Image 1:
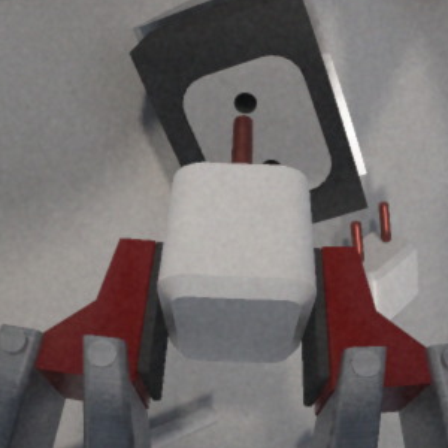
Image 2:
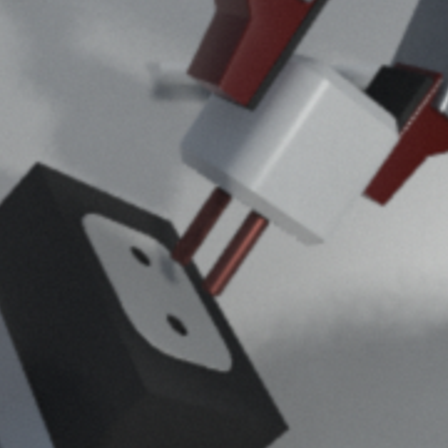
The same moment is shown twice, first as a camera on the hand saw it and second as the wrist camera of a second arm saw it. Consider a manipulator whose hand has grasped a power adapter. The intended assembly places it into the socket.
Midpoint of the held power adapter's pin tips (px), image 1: (242, 150)
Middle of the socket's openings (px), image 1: (258, 137)
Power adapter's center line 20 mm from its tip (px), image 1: (239, 219)
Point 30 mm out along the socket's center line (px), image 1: (253, 204)
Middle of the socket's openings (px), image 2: (158, 289)
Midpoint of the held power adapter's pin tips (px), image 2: (192, 276)
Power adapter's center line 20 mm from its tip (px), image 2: (249, 192)
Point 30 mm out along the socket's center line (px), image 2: (263, 185)
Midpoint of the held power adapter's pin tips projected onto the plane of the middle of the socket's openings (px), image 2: (171, 296)
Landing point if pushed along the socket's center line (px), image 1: (243, 138)

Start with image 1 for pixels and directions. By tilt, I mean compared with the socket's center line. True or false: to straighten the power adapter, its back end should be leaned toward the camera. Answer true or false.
true

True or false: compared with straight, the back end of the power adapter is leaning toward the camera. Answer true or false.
false

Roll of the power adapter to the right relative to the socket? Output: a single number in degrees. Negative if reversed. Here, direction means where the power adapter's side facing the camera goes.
+23

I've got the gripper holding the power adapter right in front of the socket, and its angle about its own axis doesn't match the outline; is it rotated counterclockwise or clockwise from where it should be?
It's rotated 23° clockwise from where it should be.

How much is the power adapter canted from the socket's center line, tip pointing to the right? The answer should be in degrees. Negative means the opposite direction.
-3

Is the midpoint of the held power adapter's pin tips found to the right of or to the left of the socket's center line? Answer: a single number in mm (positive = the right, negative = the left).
-3.6

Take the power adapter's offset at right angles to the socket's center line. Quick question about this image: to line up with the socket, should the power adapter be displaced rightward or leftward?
It should be displaced rightward.
